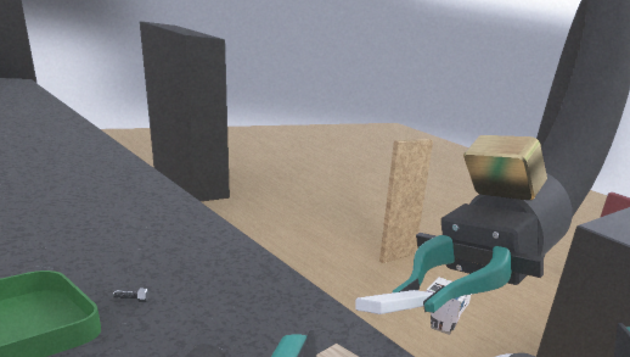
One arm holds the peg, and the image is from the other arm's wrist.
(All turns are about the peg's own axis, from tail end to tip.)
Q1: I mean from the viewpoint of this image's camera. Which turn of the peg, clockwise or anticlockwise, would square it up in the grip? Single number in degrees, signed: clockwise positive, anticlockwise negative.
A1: 7.1
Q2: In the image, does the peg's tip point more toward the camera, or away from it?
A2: Toward
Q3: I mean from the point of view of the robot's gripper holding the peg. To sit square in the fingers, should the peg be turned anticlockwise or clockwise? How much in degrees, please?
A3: Anticlockwise, 7.1 deg
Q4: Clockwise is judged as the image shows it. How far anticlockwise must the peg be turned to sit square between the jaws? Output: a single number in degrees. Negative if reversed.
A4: -7.1
